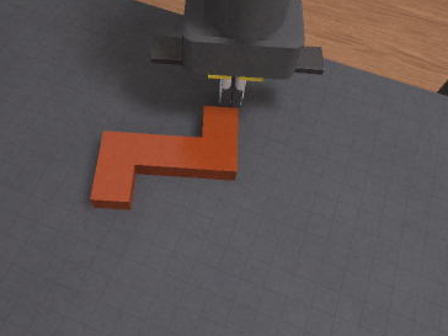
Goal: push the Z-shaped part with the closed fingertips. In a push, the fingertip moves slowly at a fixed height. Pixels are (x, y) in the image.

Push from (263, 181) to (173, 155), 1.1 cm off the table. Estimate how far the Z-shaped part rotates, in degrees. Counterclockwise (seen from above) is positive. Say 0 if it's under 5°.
0

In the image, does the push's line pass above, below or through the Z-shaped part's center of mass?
Through it

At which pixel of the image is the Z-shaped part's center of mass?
(169, 155)

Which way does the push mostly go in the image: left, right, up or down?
left
